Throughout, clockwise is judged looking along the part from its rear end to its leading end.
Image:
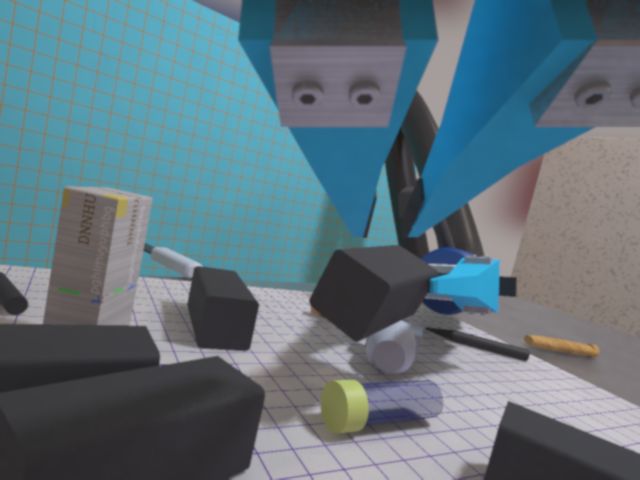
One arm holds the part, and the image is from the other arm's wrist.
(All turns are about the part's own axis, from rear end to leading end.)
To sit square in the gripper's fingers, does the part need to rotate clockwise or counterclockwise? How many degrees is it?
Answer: Clockwise, 30°
